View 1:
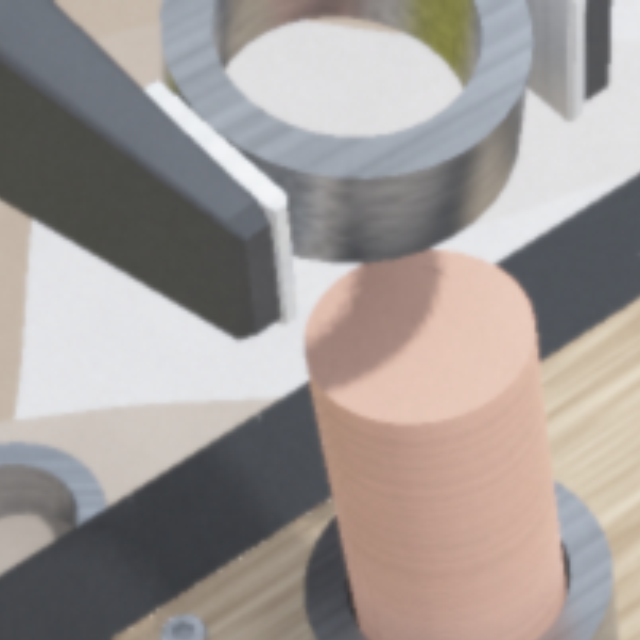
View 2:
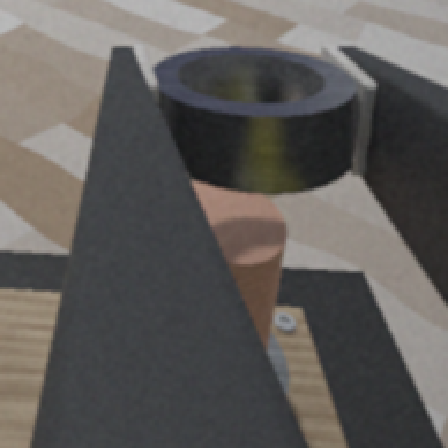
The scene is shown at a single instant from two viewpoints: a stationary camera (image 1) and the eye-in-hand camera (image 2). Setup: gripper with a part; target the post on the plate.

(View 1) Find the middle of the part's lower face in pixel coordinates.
[342, 119]

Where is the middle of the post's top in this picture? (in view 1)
[419, 334]

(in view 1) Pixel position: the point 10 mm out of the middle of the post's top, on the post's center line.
[406, 257]

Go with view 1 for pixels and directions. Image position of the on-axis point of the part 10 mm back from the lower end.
[346, 42]

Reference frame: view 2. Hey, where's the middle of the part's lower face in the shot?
[248, 145]

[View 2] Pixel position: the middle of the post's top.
[226, 218]

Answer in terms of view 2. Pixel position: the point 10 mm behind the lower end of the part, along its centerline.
[248, 86]

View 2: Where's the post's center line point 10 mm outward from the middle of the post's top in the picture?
[232, 174]

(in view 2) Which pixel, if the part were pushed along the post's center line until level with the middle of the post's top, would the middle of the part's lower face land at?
[234, 248]

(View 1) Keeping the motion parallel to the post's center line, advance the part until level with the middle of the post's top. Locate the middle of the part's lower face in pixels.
[372, 292]

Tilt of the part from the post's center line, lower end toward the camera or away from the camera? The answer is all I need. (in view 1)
Away

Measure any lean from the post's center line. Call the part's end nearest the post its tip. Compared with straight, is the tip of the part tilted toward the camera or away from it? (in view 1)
The tip is tilted 8° away from the camera.

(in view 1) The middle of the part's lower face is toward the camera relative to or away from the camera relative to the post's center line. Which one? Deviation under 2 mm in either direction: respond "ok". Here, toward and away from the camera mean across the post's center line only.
Away

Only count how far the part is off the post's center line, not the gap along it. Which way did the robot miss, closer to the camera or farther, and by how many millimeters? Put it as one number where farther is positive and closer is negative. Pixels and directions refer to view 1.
+6 mm

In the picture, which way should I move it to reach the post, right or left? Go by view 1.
right

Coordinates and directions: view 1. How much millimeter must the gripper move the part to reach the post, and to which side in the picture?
3 mm to the right

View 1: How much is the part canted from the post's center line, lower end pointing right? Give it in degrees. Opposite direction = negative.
-9

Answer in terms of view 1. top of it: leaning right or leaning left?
right
